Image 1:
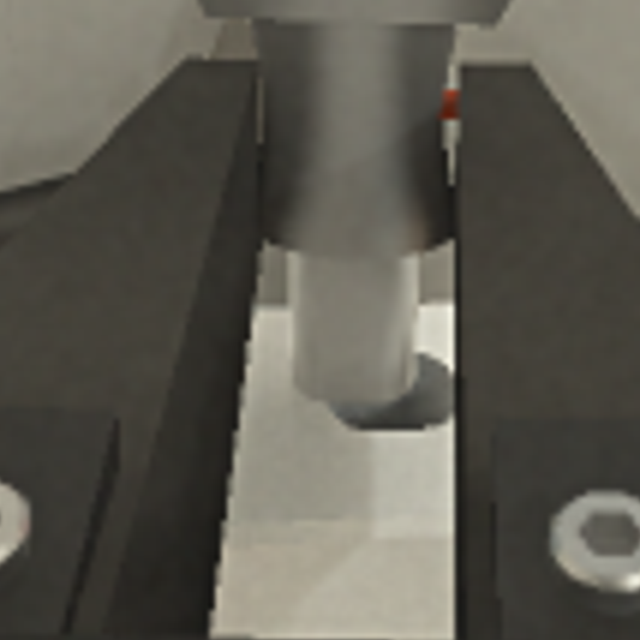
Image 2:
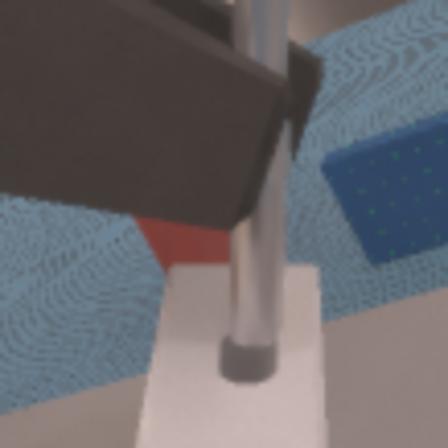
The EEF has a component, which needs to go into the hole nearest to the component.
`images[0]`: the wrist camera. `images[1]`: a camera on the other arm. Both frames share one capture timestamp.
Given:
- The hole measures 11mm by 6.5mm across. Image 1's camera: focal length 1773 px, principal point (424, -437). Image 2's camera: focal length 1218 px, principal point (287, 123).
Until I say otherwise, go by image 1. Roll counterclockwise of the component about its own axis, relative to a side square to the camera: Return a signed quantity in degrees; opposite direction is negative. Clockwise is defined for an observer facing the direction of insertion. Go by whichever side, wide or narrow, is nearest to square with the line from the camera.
-3
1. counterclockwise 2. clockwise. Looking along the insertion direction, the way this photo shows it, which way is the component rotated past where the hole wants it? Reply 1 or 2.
2
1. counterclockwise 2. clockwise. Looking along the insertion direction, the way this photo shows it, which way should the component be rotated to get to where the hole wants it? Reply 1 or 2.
1
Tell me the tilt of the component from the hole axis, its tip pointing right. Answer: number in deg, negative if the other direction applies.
11
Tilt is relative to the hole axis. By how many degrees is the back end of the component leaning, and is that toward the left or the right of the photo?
11°, toward the left.
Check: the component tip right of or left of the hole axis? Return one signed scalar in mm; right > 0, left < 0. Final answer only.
-3
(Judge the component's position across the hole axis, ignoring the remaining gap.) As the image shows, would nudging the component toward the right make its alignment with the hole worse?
No
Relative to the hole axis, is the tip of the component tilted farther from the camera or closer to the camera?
Farther
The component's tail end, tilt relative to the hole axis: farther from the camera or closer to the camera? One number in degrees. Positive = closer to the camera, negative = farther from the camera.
4
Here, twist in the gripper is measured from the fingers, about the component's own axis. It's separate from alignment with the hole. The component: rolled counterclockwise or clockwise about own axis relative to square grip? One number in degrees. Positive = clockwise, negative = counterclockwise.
0
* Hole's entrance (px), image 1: (392, 391)
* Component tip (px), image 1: (353, 373)
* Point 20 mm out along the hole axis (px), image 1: (451, 227)
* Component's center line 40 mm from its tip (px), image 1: (354, 12)
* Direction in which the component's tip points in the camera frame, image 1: [-0.02, 0.84, 0.54]
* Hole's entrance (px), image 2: (248, 356)
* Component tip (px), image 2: (257, 332)
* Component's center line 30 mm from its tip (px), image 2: (260, 70)
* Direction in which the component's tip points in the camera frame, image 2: [-0.02, 0.98, 0.19]
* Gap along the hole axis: 1 mm
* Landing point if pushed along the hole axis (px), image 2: (257, 340)
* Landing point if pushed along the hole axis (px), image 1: (351, 381)
